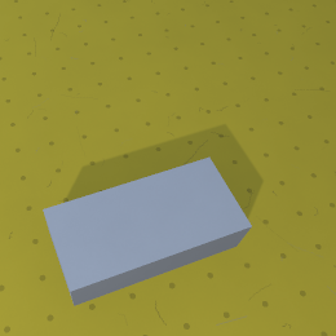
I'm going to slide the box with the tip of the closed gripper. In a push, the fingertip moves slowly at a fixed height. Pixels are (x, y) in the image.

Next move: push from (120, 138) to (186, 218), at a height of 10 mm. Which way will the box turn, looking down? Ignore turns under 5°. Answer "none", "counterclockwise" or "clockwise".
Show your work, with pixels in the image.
In the image, it goes mostly down.
The center of mass is at (144, 228).
The push's line passes right of the center of mass.
Pushing down, right of the center of mass, turns it clockwise.
Answer: clockwise
